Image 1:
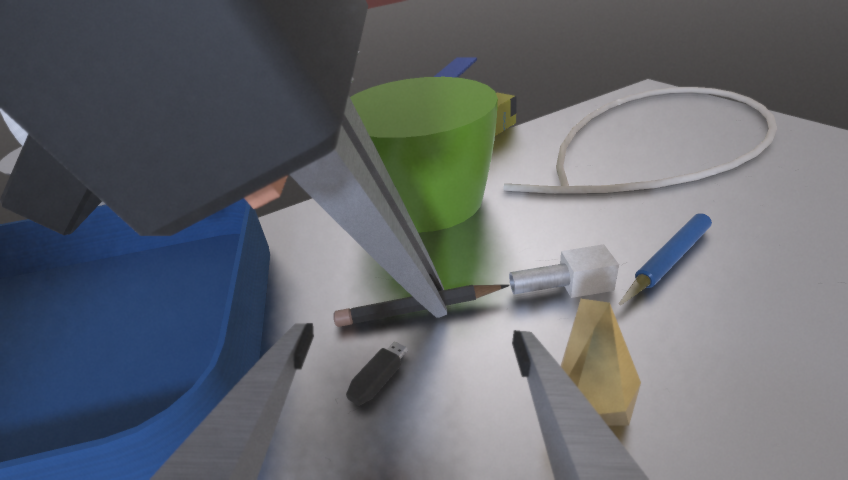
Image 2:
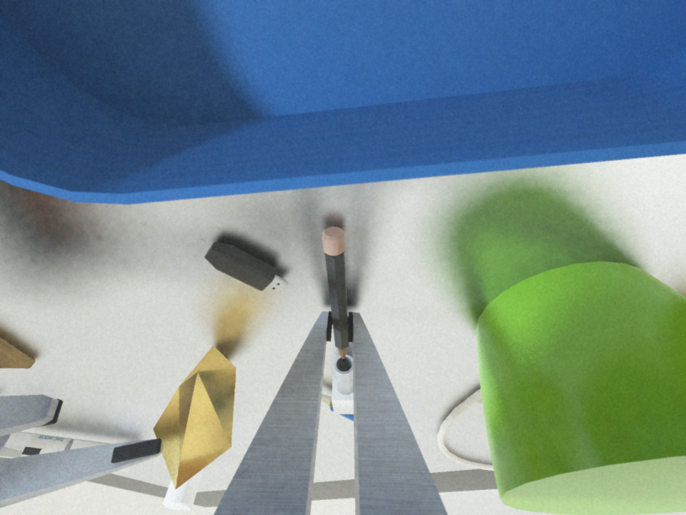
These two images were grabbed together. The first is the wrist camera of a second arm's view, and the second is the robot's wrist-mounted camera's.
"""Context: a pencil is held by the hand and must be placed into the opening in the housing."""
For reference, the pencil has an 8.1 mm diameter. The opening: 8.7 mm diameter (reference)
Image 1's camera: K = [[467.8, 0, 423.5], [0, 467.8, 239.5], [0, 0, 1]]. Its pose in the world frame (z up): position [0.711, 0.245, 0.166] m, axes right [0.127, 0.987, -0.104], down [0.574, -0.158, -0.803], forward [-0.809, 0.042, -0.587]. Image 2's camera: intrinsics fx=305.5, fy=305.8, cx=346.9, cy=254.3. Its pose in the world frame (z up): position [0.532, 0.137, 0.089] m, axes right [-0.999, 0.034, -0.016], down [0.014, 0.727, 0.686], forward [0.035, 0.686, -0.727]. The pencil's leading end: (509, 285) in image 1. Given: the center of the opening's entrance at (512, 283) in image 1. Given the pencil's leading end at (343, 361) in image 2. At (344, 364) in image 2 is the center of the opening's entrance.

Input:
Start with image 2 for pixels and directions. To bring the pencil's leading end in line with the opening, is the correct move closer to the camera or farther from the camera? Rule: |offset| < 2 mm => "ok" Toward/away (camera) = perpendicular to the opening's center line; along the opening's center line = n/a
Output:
ok
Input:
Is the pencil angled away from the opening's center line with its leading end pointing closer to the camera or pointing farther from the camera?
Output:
closer
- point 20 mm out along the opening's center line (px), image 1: (472, 289)
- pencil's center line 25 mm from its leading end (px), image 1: (459, 294)
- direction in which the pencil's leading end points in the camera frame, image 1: [0.98, -0.19, 0.02]
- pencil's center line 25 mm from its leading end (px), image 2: (341, 334)
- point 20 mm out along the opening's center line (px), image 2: (342, 344)
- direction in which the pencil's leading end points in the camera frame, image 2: [0.03, 0.75, 0.66]
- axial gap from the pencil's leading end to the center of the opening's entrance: 1.5 mm
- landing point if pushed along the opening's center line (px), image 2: (343, 362)
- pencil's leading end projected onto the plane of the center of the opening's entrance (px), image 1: (512, 284)
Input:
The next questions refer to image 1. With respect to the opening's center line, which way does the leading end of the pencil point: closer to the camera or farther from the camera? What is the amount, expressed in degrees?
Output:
1° closer
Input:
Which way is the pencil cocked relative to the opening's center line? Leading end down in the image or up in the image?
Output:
up
